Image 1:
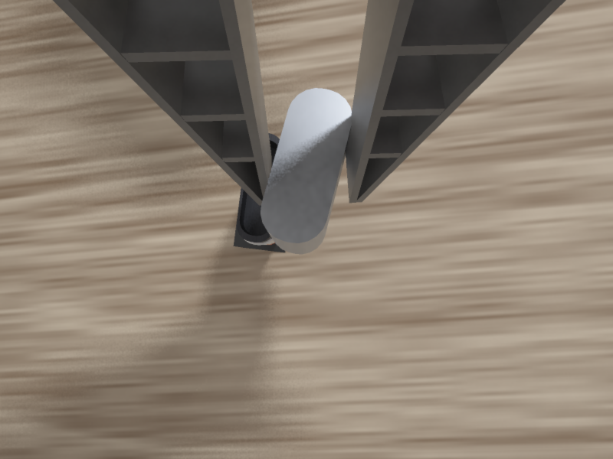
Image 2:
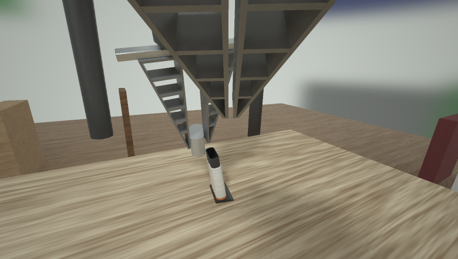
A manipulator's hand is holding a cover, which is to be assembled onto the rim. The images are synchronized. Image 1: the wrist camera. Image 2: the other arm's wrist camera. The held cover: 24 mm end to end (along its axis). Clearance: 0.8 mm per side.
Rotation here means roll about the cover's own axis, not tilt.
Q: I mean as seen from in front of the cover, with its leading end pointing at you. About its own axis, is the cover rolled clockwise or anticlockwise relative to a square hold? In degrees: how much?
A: 16° anticlockwise
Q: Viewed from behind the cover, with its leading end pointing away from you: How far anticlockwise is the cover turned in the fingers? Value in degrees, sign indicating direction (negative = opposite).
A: -16
